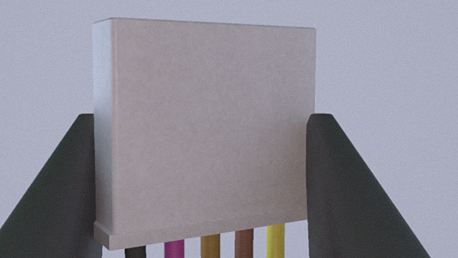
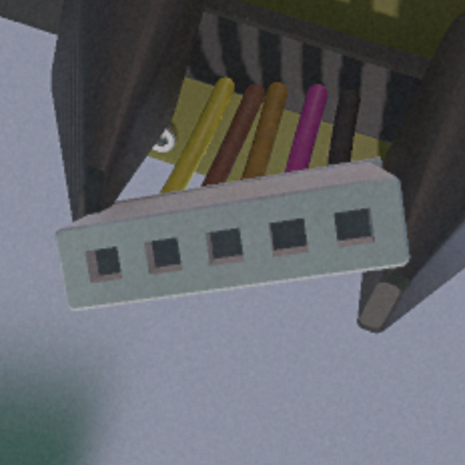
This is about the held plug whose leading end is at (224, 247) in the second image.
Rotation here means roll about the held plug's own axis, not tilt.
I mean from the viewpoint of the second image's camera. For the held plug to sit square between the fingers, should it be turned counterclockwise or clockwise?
Clockwise

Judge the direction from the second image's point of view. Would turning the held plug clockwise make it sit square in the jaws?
Yes

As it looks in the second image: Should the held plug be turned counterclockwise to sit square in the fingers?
No

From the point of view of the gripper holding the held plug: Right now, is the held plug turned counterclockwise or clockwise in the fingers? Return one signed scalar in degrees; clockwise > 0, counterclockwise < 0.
29
